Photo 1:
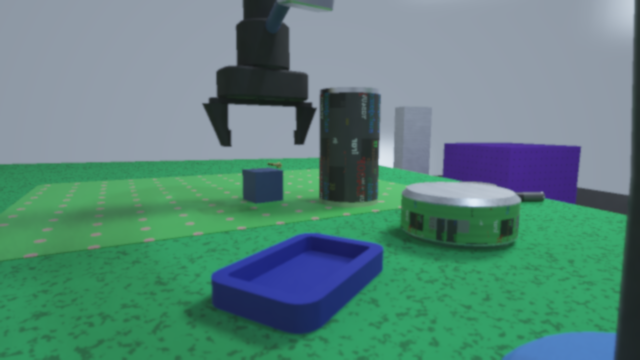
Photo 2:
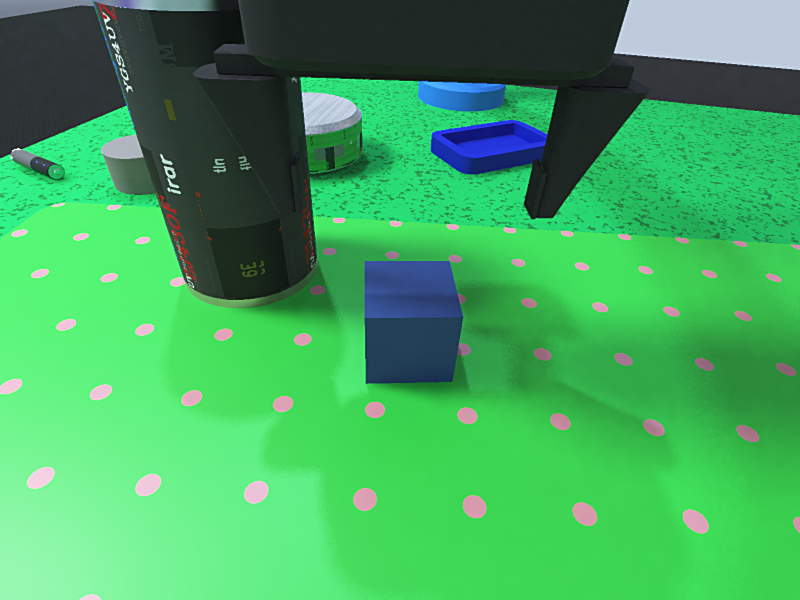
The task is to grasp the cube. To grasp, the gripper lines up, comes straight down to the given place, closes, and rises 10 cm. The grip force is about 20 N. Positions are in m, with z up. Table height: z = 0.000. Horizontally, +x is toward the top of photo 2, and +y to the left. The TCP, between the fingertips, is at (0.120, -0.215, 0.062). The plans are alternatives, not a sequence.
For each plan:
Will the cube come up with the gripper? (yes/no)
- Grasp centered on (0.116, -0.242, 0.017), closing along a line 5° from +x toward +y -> no
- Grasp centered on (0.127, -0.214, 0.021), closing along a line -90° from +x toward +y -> yes
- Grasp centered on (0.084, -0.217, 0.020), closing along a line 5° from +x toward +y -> no
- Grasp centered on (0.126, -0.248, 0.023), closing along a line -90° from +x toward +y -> no
